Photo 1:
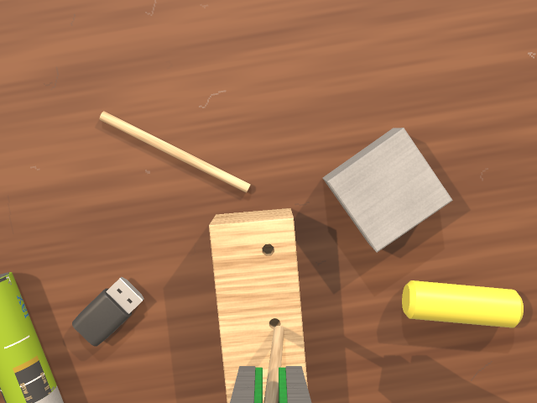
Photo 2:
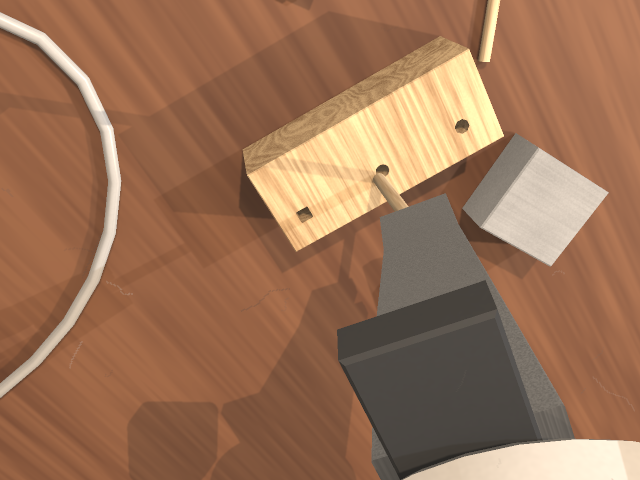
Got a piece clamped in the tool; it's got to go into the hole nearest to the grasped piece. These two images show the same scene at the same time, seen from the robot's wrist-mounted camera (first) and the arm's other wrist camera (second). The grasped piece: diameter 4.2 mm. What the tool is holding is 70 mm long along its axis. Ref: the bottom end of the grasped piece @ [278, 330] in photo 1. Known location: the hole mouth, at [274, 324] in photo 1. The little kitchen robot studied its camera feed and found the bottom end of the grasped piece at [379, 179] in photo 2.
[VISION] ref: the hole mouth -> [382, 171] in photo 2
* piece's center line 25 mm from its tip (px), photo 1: [276, 356]
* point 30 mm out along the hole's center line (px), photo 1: [275, 354]
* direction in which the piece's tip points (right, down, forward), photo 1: [0.06, -0.13, 0.99]
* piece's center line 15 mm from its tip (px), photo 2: [389, 193]
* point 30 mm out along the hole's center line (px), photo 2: [407, 204]
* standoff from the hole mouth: 1.3 mm
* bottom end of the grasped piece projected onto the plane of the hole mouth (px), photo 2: [378, 177]
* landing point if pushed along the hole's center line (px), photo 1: [278, 329]

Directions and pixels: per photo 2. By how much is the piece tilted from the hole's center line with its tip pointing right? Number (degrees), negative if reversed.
1

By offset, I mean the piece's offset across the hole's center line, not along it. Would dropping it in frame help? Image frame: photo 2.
No

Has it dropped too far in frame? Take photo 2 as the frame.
Yes

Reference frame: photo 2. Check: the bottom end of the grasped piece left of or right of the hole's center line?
left

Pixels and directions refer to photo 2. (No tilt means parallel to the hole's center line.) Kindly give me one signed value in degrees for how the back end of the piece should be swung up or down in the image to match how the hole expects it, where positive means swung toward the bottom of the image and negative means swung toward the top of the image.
+3°

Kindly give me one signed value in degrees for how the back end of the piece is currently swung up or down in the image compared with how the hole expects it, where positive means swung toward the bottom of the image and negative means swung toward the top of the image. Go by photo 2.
-3°
